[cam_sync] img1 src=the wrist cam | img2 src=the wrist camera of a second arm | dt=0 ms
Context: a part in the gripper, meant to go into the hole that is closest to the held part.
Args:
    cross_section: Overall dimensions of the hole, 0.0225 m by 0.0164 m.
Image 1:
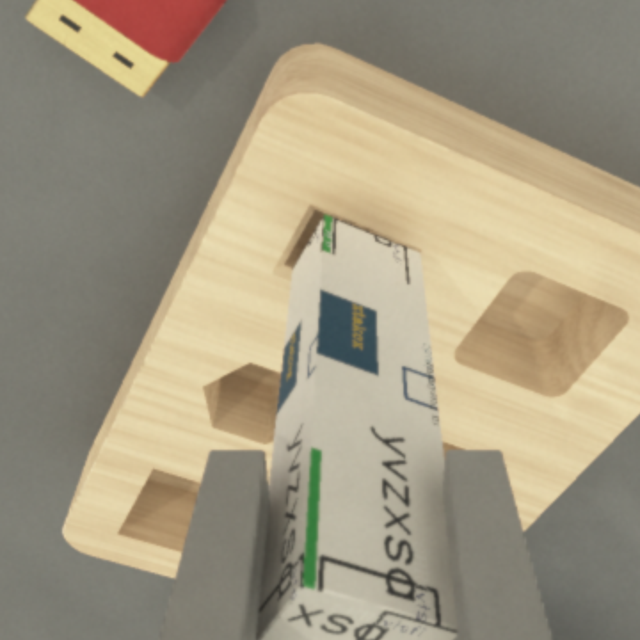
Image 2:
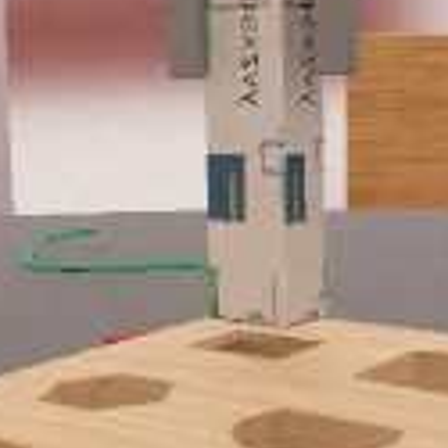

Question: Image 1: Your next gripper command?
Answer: Shift the part 2.1 mm to the left and 4.6 mm away from the viewer. Then slide it straight in.

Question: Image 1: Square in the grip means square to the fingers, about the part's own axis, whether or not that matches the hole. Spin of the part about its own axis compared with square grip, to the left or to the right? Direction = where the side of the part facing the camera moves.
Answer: Right
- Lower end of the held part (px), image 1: [356, 260]
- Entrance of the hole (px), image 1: [346, 261]
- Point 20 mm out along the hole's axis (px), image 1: [345, 326]
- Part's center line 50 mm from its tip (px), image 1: [356, 465]
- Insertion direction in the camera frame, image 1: [0.00, -0.51, 0.86]
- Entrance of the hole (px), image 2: [256, 344]
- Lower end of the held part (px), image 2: [268, 317]
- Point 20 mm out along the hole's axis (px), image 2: [254, 258]
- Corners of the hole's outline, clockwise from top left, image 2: [195, 345], [239, 332], [316, 343], [275, 357]
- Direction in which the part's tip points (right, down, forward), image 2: [0.02, 0.95, 0.30]
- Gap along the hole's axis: 5.3 mm
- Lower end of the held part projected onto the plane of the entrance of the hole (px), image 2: [268, 340]
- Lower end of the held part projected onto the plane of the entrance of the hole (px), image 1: [356, 245]
